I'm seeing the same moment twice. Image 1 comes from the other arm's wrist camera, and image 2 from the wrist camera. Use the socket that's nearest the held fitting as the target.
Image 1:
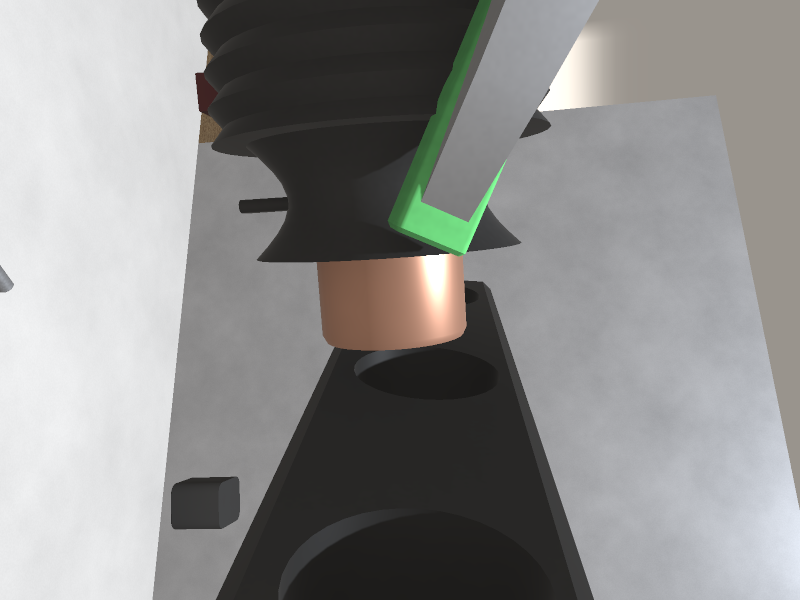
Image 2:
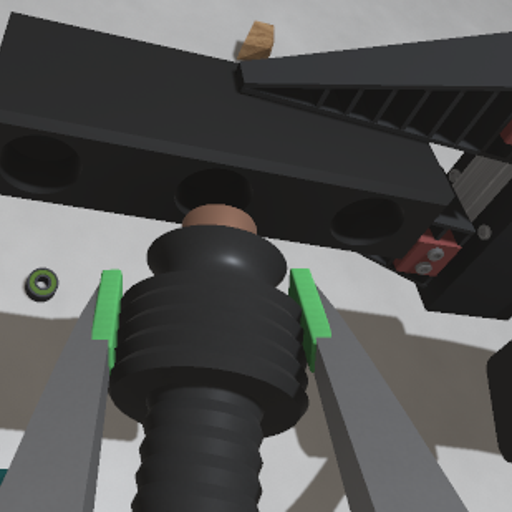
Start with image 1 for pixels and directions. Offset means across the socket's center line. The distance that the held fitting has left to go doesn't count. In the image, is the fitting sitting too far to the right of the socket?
No
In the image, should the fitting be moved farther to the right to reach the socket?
Yes
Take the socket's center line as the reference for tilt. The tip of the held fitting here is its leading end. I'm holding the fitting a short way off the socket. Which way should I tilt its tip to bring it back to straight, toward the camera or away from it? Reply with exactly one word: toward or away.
away
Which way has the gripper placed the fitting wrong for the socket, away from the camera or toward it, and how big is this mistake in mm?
Toward the camera, 3 mm.
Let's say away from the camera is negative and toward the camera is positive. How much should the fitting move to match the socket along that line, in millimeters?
-3 mm
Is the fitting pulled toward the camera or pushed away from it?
pulled
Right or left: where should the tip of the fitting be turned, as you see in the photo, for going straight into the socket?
left
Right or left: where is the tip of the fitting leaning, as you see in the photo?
right
